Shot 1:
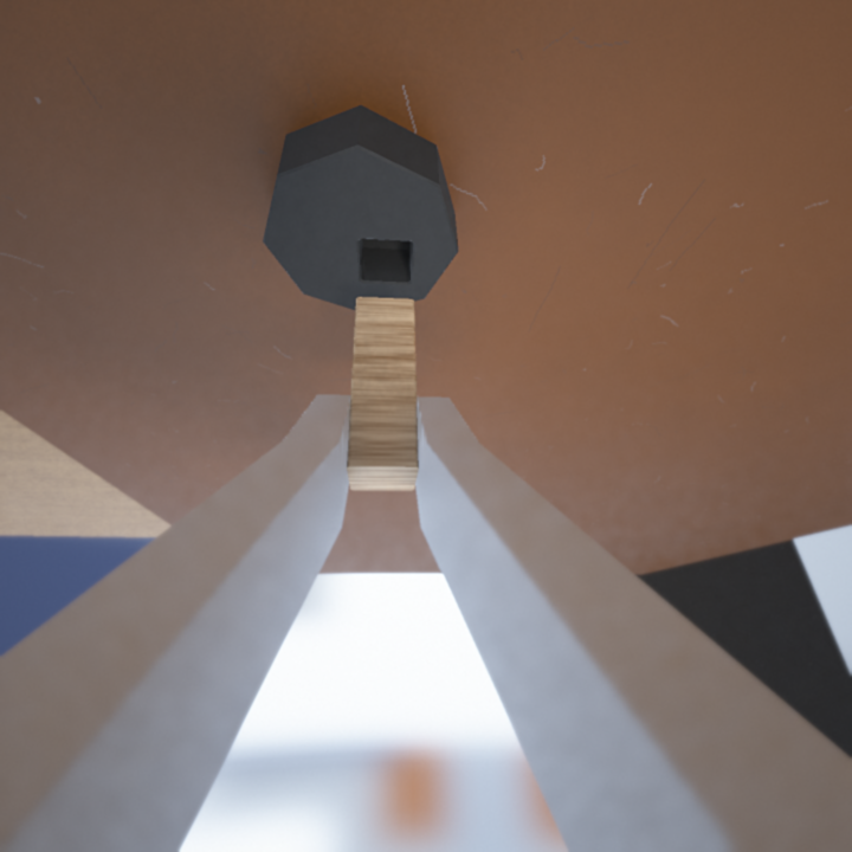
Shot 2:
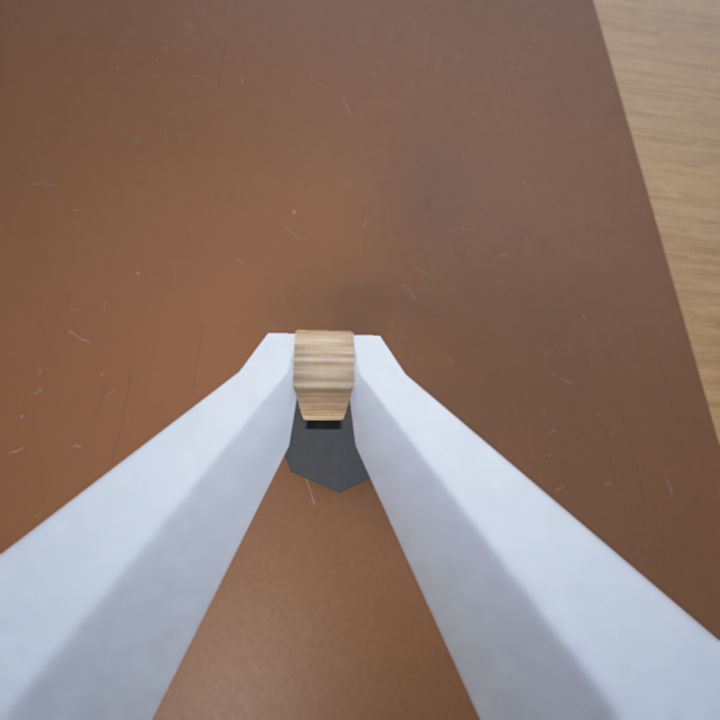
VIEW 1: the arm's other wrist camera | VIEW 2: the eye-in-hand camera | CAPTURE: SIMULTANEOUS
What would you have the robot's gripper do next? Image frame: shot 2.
It's lined up and straight, so slide it straight in.
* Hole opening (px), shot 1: (385, 263)
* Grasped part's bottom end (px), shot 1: (385, 318)
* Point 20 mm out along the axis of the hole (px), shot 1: (384, 311)
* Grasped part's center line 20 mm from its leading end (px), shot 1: (384, 375)
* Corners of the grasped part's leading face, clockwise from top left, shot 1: (356, 297), (414, 299), (410, 336), (358, 335)
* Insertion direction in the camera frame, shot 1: [-0.02, -0.89, 0.46]
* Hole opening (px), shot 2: (323, 410)
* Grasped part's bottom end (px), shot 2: (323, 399)
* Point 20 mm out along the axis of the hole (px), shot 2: (323, 401)
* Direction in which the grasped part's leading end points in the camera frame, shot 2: [-0.07, 0.33, 0.94]
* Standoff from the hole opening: 22.4 mm
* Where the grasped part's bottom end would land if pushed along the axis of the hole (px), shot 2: (323, 410)
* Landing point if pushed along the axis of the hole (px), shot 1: (386, 263)

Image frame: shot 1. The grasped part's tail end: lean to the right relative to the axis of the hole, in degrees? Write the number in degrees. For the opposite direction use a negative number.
0
